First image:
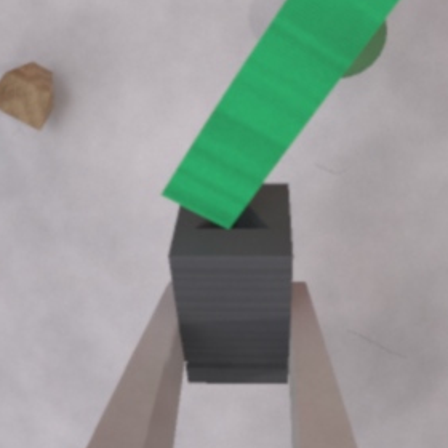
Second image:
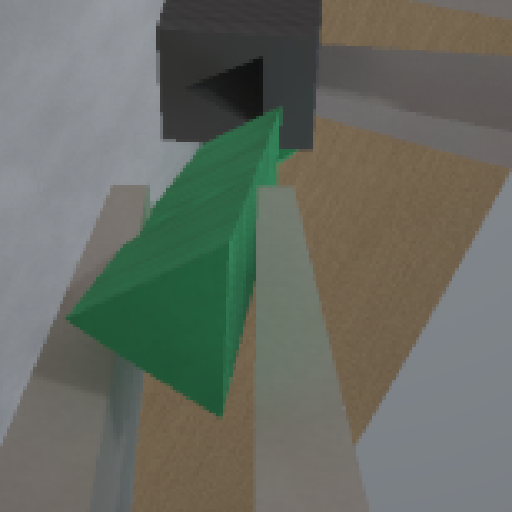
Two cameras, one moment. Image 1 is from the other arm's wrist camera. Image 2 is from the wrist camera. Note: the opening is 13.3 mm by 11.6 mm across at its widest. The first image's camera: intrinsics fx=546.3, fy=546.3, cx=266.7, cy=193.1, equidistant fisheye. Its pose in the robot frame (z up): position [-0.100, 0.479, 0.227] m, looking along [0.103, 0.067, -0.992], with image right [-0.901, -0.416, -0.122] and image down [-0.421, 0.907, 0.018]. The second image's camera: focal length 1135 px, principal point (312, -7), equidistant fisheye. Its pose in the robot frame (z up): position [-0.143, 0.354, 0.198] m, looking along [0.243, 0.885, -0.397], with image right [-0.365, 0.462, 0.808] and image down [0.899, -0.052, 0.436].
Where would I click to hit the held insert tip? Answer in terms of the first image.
(197, 199)

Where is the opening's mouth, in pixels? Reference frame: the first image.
(233, 216)

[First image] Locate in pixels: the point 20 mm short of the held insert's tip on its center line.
(259, 107)

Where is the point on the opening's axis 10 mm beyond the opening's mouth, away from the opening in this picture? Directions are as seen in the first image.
(231, 167)

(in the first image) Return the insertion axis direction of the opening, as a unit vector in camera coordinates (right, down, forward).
[0.00, 0.84, 0.54]

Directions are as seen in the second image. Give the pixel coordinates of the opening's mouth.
(236, 91)

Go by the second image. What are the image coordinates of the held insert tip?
(252, 148)

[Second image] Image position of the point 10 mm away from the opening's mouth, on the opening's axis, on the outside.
(228, 135)

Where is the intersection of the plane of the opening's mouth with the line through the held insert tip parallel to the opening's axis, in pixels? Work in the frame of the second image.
(256, 124)

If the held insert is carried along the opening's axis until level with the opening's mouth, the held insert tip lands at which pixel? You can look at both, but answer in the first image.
(199, 225)

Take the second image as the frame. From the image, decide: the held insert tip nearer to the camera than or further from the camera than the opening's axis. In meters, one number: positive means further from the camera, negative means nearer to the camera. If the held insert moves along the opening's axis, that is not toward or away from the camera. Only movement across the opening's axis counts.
0.005

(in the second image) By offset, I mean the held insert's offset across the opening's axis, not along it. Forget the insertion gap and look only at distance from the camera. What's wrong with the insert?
Too far from the camera.

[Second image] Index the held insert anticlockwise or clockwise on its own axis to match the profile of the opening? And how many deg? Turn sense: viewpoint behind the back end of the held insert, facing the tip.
0 degrees

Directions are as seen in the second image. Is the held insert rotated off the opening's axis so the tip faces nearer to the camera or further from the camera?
further

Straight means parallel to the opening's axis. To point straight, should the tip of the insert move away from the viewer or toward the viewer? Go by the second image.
toward

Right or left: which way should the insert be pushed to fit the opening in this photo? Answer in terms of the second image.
It should be pushed to the left.

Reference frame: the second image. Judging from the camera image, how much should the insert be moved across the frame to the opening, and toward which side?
4 mm toward the left

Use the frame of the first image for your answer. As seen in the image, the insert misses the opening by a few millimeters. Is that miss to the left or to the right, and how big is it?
To the left, 6 mm
